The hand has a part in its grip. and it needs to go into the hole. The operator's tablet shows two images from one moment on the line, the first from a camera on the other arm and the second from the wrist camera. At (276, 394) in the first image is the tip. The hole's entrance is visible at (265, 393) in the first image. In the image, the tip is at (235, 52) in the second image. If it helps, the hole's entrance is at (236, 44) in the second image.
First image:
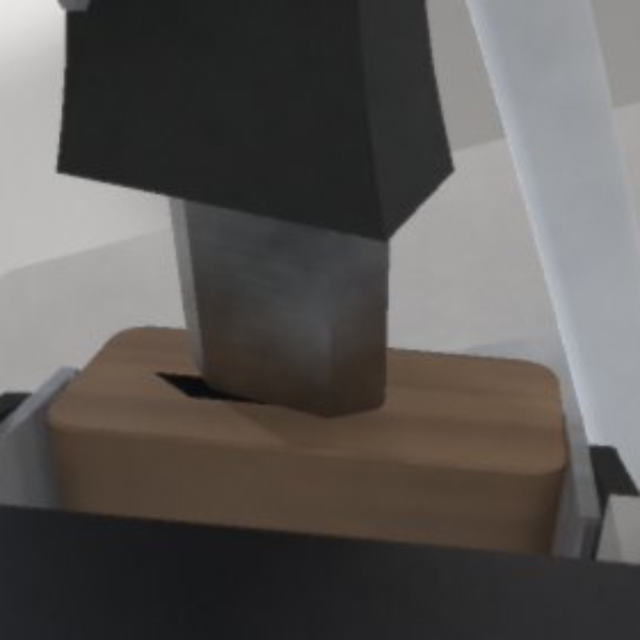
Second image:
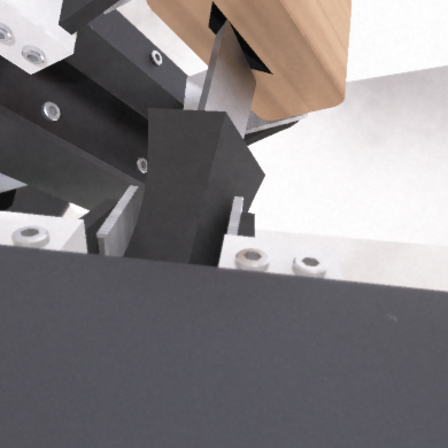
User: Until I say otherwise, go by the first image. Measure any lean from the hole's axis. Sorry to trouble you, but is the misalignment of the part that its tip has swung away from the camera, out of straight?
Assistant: Yes

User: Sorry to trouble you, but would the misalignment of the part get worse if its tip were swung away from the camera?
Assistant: Yes

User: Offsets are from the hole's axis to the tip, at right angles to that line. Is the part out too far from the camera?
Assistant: No

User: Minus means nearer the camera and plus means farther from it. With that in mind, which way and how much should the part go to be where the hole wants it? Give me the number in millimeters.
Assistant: +1 mm

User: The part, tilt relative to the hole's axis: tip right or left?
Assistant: Right

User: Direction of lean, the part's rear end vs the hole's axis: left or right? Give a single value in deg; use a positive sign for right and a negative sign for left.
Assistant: -2

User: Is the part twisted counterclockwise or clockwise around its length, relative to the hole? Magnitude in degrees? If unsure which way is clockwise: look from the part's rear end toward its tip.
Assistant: 15° clockwise

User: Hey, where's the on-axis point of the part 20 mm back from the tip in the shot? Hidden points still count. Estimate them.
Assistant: (265, 209)

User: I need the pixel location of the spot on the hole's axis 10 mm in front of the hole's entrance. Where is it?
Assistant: (261, 303)

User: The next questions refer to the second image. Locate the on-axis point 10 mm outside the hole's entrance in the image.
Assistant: (231, 83)

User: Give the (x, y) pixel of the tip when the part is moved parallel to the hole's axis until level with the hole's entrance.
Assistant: (235, 50)

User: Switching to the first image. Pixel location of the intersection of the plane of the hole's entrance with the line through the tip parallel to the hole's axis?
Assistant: (276, 399)
